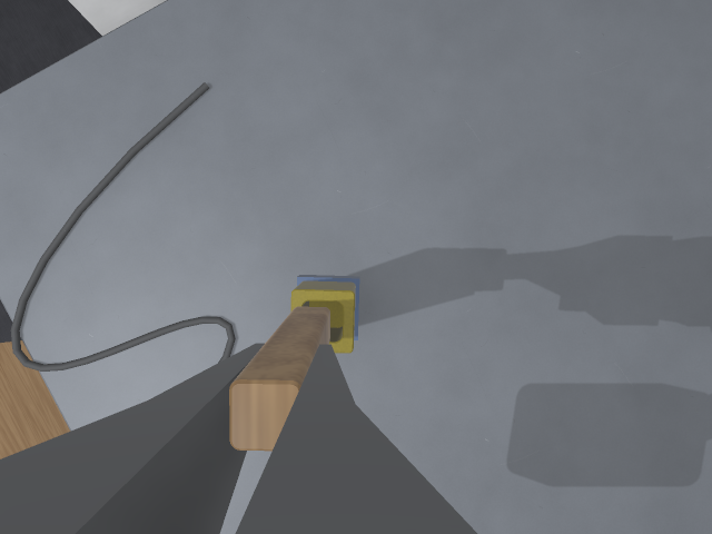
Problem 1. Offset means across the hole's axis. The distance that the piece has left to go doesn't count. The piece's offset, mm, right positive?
-2.8 mm

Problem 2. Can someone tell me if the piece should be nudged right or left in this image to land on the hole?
It should be nudged right.
